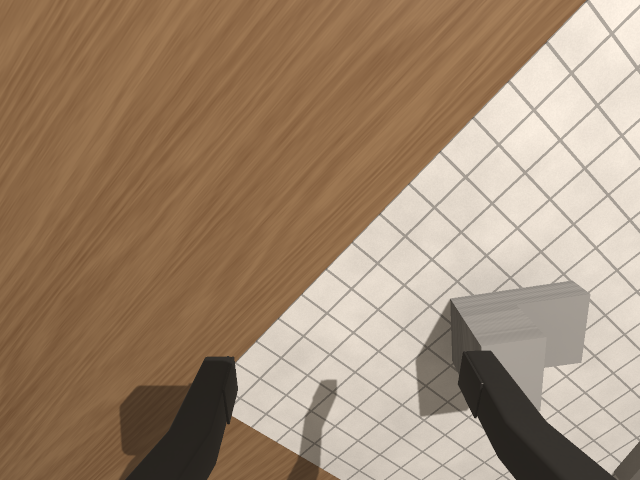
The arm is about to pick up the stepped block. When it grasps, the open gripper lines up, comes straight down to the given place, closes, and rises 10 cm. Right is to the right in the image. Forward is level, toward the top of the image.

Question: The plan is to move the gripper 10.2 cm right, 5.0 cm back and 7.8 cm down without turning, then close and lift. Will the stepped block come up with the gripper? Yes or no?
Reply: Yes

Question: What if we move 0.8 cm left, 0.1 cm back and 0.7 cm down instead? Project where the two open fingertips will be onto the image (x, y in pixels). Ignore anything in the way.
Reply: (217, 361) and (430, 357)

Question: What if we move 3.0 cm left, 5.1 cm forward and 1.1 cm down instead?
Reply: (128, 212) and (371, 208)

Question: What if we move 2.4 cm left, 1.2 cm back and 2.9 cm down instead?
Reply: (192, 346) and (371, 342)

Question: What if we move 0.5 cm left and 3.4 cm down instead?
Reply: (240, 314) and (418, 310)

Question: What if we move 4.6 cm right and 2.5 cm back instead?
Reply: (372, 427) and (577, 422)

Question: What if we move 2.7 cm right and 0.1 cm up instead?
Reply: (318, 373) and (542, 368)

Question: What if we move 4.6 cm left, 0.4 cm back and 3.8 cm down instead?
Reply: (144, 318) and (317, 315)

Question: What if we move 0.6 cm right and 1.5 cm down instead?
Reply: (260, 343) and (461, 339)
